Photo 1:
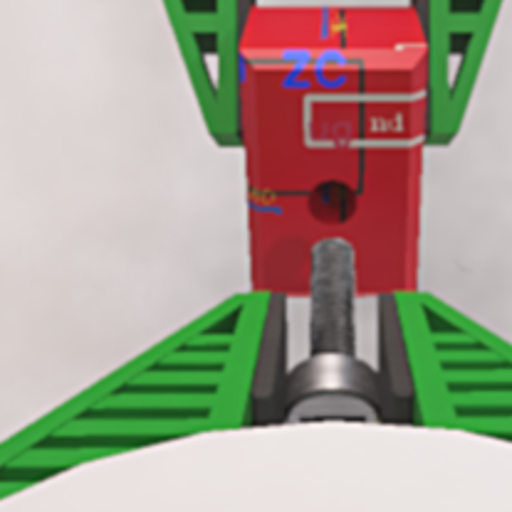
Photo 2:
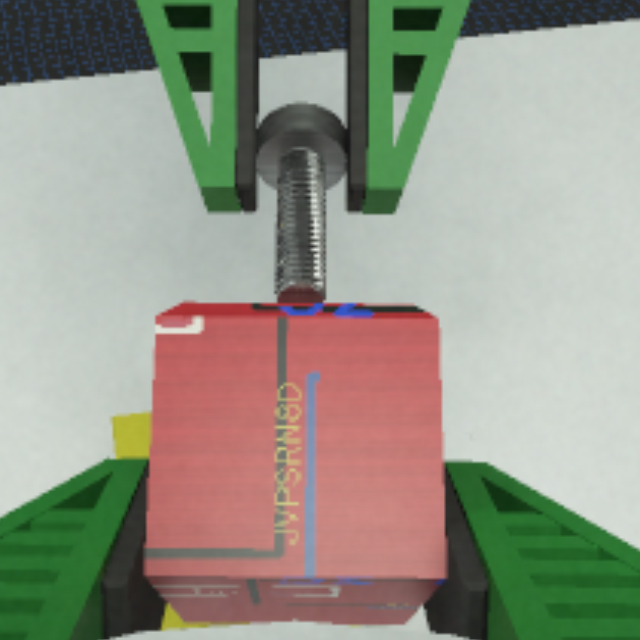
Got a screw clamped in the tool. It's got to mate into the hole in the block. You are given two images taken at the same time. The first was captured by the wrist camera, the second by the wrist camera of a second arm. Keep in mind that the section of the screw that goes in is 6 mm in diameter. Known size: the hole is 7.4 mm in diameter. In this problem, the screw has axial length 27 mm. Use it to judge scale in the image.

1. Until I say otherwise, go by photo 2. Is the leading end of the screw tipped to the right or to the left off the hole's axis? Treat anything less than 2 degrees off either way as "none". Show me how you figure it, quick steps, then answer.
Leading end at [300, 300]
20 mm back along its center line: [301, 174]
If it were straight, that would be at [301, 143]
The difference has a component of 0.1 px to the right
At about 8.2 px/mm, that's 0.1 / 8.2 = 0.0 mm
Its back end leans asin(0.0 / 20) = 0° that way
Final answer: none

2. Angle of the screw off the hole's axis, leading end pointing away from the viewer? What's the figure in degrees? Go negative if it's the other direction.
-18

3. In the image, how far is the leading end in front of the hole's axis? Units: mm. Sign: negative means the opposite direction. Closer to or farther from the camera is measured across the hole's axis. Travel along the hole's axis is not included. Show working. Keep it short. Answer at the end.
Photo 2: leading end at [300, 300], hole at [299, 369]
Photo 1: leading end at [332, 251], hole at [332, 202]
Let g be the gap along the axis, d the offset away from photo 2's camera, and s the offset to the right in photo 2
s ≈ 0.0 mm
In photo 2 it looks 7.8 mm out along the axis: 0.95 g - 0.3 d = 7.8
In photo 1 it looks 6.8 mm out along the axis: 0.43 g + 0.9 d = 6.8
Solving: g = 9.2 mm, d = 3.2 mm
Final answer: -3.2

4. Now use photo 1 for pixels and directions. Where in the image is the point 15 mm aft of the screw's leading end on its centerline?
[332, 337]

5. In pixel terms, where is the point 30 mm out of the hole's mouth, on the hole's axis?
[332, 313]

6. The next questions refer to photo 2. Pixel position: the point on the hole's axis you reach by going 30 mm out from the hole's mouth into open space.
[301, 124]

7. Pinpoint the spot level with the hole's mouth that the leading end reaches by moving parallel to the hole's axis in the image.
[299, 377]

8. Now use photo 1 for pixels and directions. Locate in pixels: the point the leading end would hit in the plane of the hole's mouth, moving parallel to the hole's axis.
[332, 222]

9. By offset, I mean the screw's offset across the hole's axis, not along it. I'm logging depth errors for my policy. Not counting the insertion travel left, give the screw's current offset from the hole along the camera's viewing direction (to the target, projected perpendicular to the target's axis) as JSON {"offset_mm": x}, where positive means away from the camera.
{"offset_mm": 3.1}

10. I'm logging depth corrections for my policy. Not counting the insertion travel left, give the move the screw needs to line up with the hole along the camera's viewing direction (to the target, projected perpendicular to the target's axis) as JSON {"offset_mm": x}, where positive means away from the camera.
{"offset_mm": -3.1}
